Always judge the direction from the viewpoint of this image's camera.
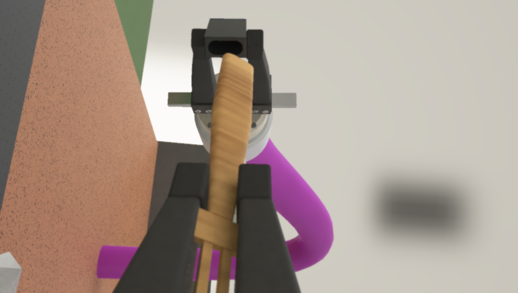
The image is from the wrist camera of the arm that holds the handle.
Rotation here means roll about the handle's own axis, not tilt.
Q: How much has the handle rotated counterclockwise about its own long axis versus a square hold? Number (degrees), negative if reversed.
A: -29
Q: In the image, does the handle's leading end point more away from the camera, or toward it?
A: Away
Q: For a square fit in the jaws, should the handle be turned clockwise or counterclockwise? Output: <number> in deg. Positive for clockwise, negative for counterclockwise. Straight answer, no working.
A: -29
